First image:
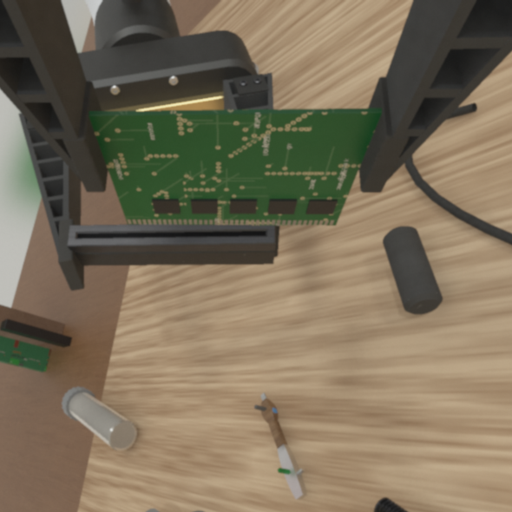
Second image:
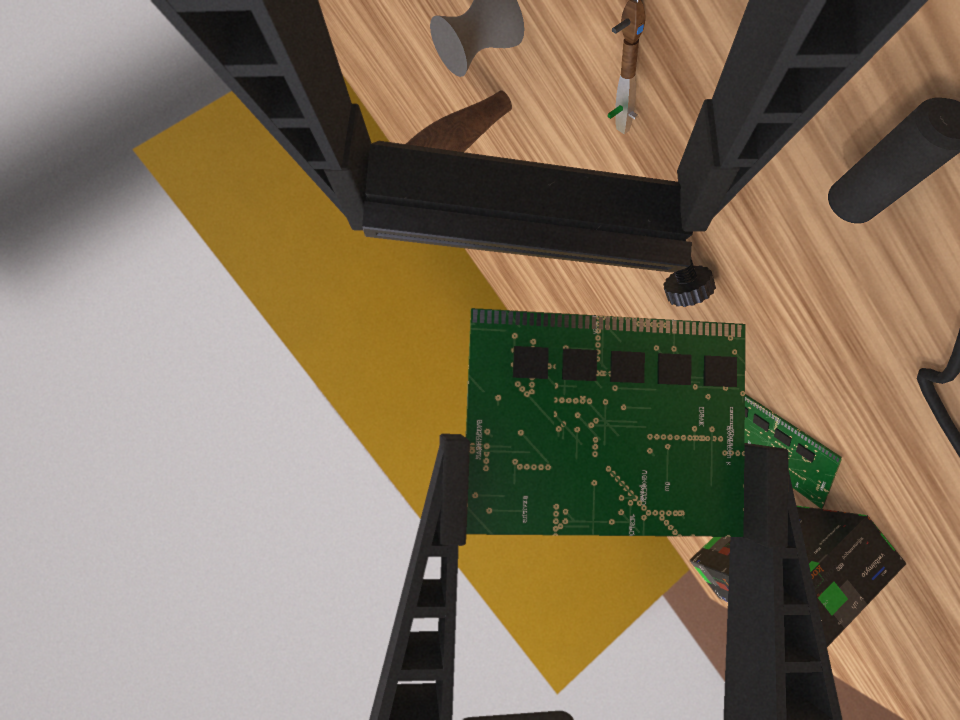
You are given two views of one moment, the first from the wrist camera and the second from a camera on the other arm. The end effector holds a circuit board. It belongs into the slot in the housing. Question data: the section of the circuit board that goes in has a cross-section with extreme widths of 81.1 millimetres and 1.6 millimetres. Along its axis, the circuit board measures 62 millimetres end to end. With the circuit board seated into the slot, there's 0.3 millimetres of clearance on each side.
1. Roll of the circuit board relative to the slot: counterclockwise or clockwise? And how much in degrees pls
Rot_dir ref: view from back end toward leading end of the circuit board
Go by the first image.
0 deg
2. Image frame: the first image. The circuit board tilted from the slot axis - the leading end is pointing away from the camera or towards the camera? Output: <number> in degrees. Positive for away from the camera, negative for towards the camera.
-1
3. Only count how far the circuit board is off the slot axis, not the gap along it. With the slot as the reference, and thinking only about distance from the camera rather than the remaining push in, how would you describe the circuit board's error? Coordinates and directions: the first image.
Closer to the camera than the target
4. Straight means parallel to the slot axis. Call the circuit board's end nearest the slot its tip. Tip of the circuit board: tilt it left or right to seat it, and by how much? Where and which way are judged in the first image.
Right by 3°
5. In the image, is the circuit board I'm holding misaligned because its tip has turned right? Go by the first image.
No
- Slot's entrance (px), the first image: x=169, y=233
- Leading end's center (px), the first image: x=230, y=223
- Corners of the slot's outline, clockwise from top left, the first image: x=79, y=232, x=263, y=230, x=263, y=234, x=79, y=237
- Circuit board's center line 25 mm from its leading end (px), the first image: x=230, y=186
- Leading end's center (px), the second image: x=611, y=316
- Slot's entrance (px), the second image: x=527, y=252
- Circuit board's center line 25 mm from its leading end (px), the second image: x=609, y=404
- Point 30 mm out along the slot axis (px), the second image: x=518, y=360
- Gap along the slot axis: 14.9 mm
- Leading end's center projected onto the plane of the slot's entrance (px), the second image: x=615, y=264
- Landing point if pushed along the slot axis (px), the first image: x=231, y=240
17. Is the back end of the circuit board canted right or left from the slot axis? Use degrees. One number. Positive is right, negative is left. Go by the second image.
3
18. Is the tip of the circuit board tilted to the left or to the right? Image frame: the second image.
The tip is tilted to the left.
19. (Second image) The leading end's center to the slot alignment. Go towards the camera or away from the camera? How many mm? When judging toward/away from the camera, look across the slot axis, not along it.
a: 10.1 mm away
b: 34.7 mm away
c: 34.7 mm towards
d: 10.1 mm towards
d
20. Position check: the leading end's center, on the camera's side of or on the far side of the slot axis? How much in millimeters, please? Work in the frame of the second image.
10.1 mm to the far side
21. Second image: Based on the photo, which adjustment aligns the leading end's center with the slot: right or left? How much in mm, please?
24.7 mm left
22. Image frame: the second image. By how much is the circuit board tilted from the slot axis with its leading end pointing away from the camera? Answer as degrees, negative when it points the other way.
1
